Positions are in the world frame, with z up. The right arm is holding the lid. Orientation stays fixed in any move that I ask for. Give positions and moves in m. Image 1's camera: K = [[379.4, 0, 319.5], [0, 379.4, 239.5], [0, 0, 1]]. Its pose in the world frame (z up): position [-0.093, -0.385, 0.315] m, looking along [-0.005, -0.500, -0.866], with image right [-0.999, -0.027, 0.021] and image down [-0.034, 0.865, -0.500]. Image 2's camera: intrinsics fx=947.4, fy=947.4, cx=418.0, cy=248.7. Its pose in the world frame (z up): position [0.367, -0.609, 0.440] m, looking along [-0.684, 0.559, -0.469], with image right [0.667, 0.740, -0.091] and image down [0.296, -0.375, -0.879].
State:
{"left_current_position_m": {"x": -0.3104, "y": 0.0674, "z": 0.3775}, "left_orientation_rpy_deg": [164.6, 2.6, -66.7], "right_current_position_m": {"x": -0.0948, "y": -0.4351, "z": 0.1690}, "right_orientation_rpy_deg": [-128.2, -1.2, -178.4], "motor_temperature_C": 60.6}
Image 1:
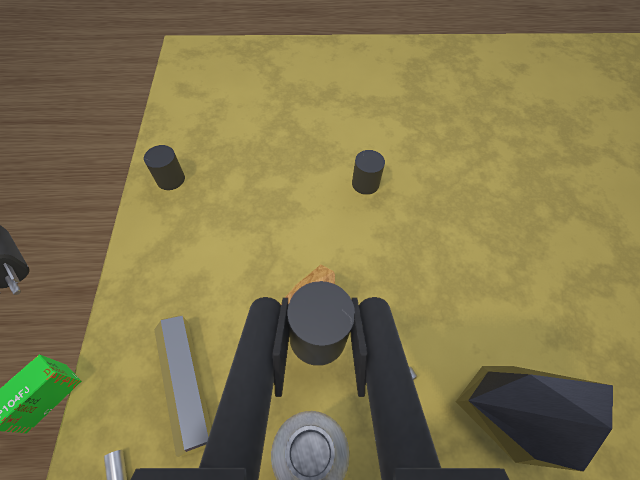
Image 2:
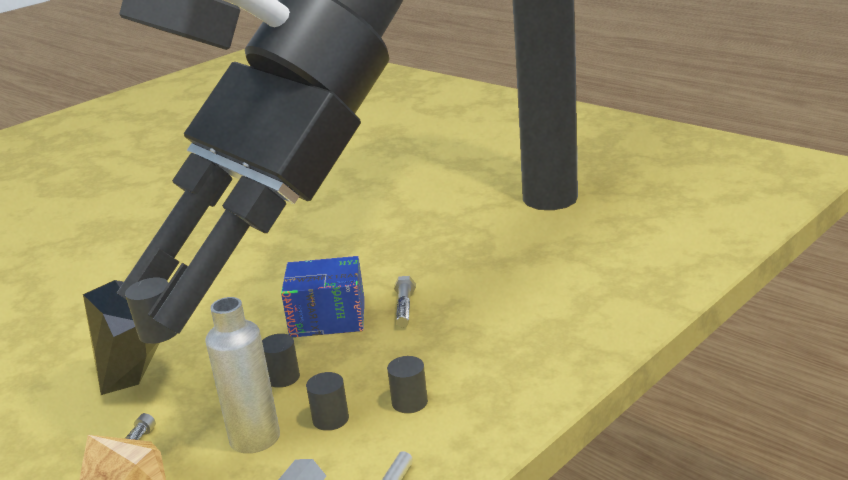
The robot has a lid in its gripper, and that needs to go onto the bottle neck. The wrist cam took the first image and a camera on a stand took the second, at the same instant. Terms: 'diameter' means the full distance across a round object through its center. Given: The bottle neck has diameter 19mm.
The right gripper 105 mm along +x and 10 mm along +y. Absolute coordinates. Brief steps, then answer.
Now at {"x": -0.0948, "y": -0.4351, "z": 0.1690}
Move by {"x": 0.1050, "y": 0.0100, "z": 0.0000}
x: -0.0948 + 0.1050 = 0.0102
y: -0.4351 + 0.0100 = -0.4251
z: 0.1690 + 0.0000 = 0.1690
Answer: {"x": 0.0102, "y": -0.4251, "z": 0.1690}
